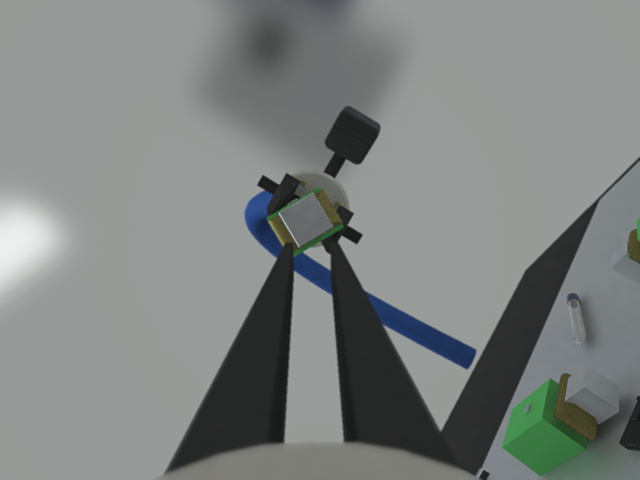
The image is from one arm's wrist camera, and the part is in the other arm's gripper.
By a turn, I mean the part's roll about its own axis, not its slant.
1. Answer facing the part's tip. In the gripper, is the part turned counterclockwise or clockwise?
Clockwise

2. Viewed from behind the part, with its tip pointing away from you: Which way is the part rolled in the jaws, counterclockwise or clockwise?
Counterclockwise

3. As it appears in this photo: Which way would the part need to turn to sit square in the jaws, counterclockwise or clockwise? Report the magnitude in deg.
Counterclockwise, 29°

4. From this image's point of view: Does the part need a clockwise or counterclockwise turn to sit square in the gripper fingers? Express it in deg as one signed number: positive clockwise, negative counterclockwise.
-29
